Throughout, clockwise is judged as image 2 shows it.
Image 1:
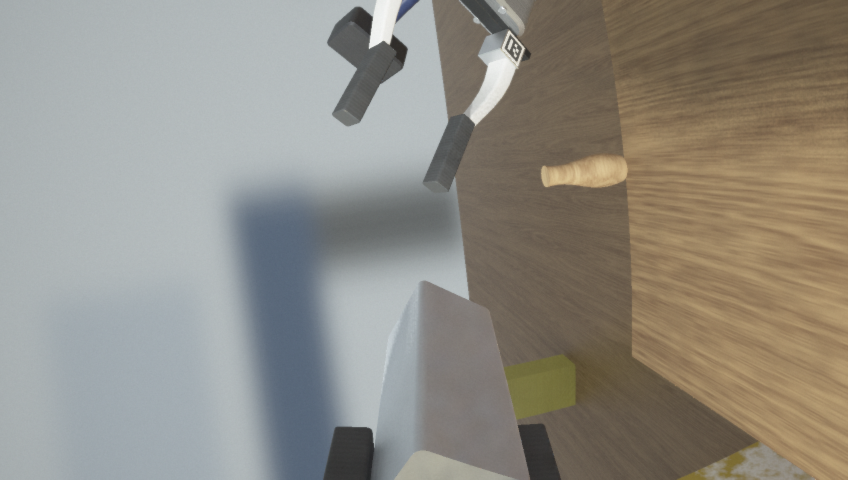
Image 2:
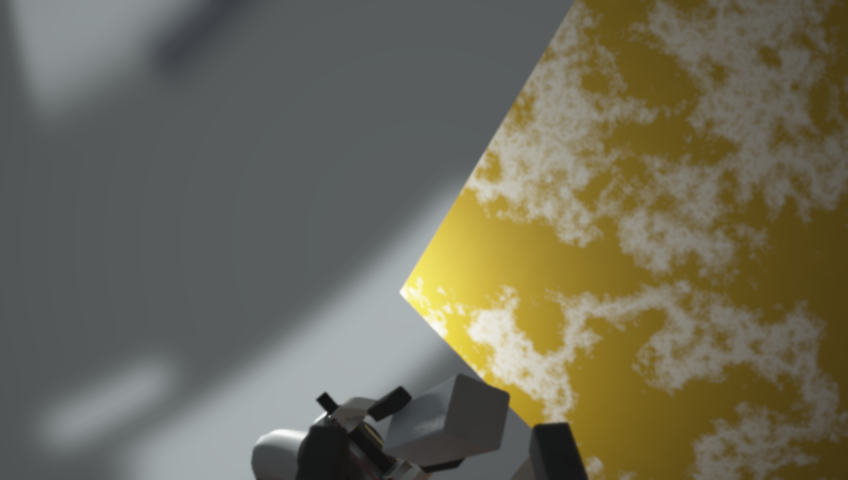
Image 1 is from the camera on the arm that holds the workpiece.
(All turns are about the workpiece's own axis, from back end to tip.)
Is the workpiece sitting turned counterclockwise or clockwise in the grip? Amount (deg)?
counterclockwise, 27 degrees
